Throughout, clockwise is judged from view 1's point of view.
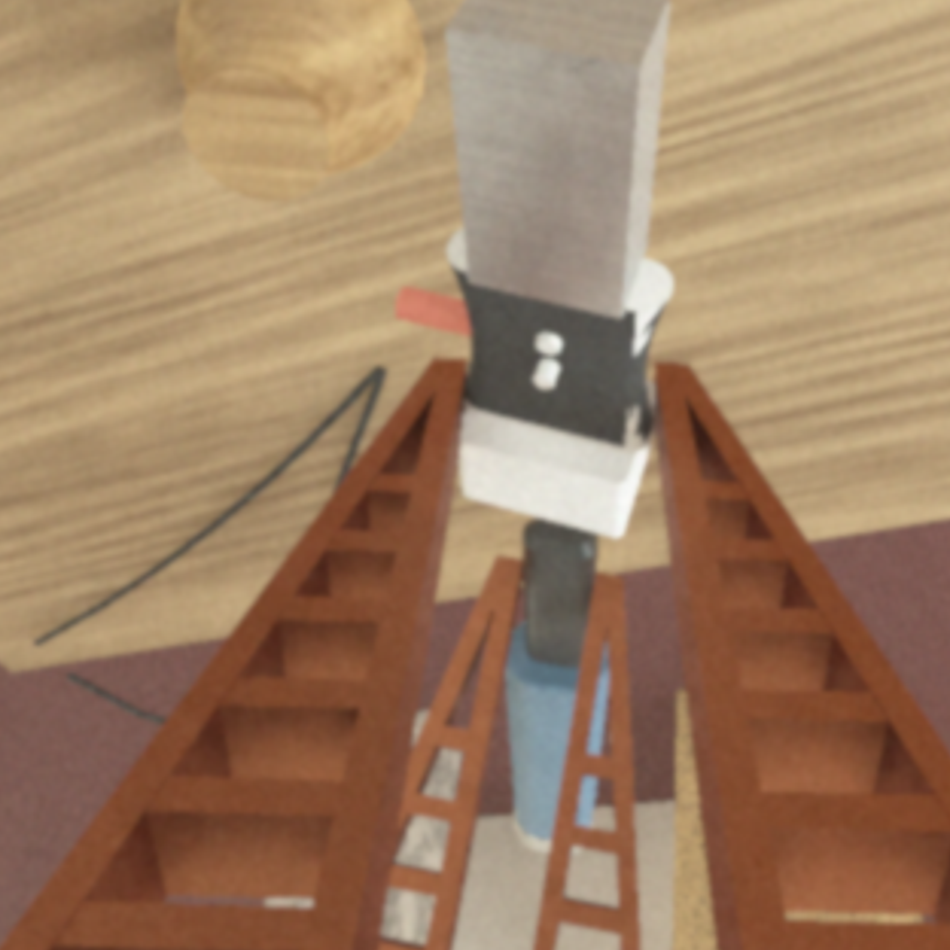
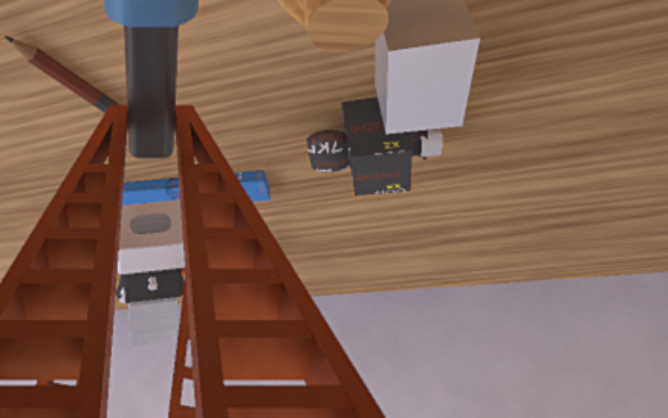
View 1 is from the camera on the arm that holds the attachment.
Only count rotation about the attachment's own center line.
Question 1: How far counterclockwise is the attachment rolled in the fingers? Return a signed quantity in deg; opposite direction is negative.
-16
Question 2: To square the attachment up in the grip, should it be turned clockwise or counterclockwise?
counterclockwise
